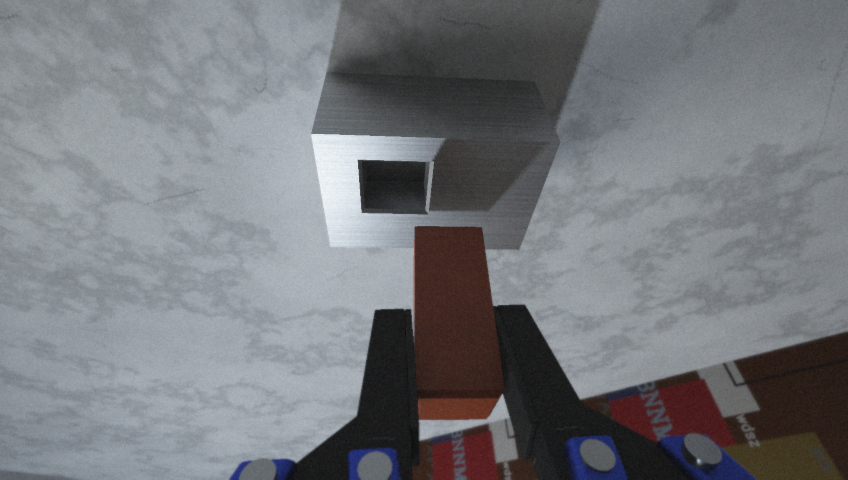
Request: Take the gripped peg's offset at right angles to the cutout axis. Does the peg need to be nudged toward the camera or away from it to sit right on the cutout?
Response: Toward it
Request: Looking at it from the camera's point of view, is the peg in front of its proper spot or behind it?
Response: behind
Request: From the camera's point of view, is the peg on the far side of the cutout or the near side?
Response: The far side
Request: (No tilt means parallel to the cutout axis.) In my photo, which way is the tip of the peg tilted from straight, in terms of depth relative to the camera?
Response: Toward the camera
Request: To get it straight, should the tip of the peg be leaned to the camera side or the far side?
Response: Lean it 1.9° to the far side.
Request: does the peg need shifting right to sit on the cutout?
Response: no
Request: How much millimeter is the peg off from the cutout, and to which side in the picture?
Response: 12.5 mm to the right
